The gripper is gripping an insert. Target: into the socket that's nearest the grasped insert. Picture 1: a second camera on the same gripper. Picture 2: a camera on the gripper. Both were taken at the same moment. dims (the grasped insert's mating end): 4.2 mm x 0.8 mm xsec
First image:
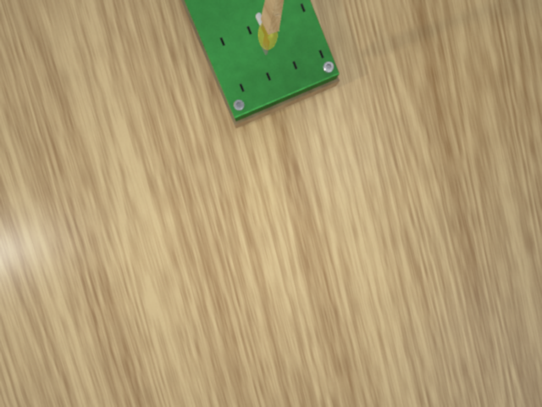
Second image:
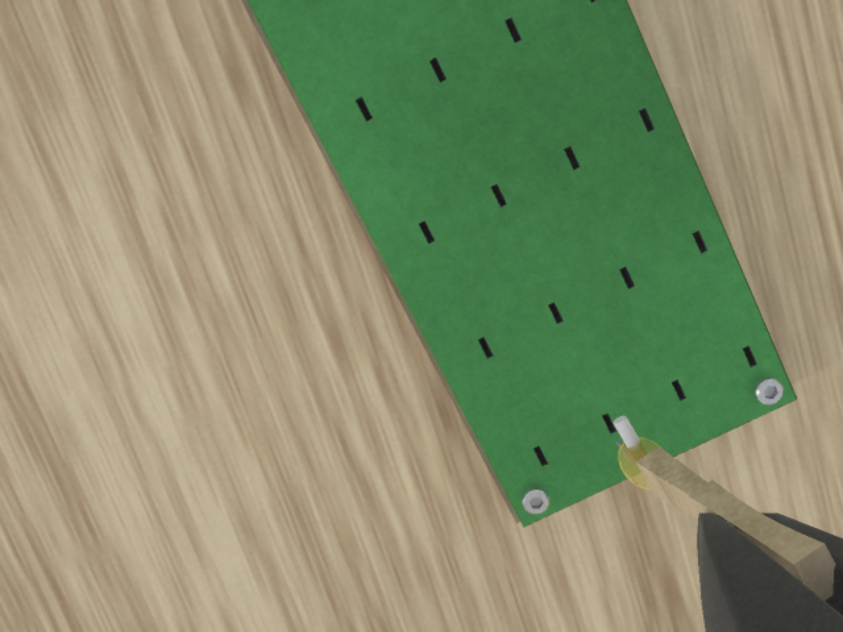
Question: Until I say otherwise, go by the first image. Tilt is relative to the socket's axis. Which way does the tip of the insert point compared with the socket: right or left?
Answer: Left

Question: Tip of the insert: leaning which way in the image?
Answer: Left

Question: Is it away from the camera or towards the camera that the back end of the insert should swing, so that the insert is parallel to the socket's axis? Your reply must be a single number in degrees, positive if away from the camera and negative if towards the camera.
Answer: -7

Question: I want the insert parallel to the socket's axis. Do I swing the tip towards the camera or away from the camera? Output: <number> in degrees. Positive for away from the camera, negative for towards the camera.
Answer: 7

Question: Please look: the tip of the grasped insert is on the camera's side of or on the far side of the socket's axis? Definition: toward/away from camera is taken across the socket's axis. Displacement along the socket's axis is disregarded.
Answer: far side

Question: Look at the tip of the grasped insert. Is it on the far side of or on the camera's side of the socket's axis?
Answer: far side

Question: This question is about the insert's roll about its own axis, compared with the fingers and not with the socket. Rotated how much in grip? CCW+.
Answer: +31°
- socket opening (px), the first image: (268, 76)
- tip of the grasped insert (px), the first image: (264, 51)
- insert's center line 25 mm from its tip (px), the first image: (273, 6)
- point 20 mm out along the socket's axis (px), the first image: (269, 56)
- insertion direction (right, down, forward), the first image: [-0.03, -0.04, 1.00]
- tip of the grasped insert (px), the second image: (622, 448)
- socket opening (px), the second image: (609, 423)
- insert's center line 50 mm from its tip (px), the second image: (764, 539)
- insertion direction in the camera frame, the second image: [-0.01, -0.21, 0.98]
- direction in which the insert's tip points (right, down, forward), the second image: [-0.14, -0.08, 0.99]
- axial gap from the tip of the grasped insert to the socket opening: 20 mm
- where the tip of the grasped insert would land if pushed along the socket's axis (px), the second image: (598, 414)
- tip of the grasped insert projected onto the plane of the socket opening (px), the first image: (264, 72)

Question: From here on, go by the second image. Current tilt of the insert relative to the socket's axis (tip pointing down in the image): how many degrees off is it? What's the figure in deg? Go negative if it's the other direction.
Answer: 7

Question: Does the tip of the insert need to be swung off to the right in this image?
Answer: Yes.
